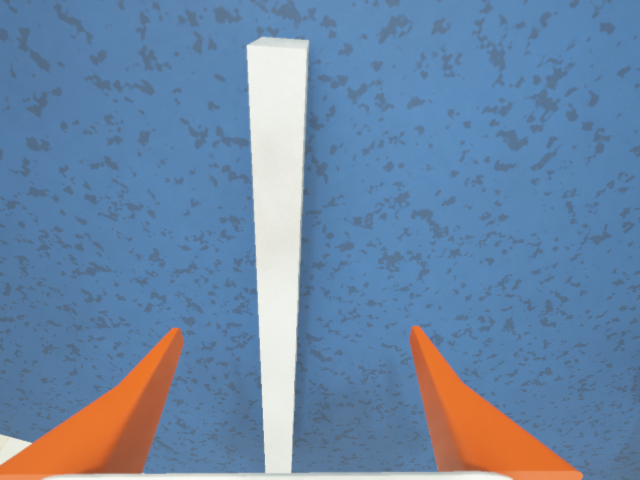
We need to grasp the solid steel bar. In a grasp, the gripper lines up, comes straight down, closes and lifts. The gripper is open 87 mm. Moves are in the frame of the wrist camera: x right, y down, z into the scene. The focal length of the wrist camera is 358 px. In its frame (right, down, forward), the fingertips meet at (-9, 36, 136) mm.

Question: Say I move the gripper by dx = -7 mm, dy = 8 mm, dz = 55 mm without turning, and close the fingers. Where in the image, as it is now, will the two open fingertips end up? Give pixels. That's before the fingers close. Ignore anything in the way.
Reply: (207, 322) and (370, 320)

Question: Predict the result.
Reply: It's held firmly, and lifts cleanly.

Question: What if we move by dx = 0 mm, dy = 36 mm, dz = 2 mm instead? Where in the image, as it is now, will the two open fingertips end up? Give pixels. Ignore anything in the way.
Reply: (183, 425) and (409, 424)

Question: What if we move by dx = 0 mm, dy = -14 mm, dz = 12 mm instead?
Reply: (193, 293) and (403, 291)
